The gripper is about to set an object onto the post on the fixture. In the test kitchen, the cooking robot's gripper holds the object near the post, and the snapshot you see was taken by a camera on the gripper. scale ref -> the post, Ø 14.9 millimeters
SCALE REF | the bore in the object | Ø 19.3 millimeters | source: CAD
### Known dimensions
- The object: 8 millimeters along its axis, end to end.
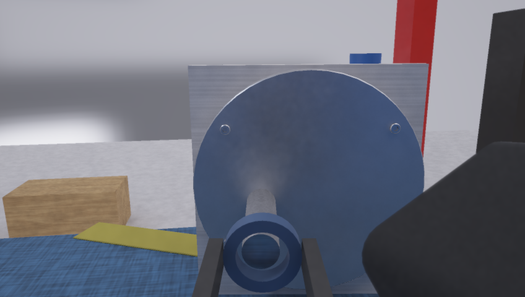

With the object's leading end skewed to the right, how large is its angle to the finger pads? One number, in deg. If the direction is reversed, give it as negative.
0
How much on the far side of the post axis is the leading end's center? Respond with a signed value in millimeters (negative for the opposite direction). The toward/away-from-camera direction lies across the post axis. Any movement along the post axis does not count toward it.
-4
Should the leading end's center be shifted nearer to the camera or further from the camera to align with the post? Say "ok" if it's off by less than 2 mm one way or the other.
Further
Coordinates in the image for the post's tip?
(260, 251)
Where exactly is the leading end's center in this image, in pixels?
(262, 247)
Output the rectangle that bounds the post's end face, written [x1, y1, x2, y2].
[241, 234, 279, 268]
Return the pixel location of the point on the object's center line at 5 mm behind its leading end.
(262, 253)
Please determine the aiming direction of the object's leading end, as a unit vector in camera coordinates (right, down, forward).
[0.00, -0.23, 0.97]
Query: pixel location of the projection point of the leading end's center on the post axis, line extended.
(260, 256)
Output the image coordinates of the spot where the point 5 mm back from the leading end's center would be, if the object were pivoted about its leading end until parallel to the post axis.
(262, 253)
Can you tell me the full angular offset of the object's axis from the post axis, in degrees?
0
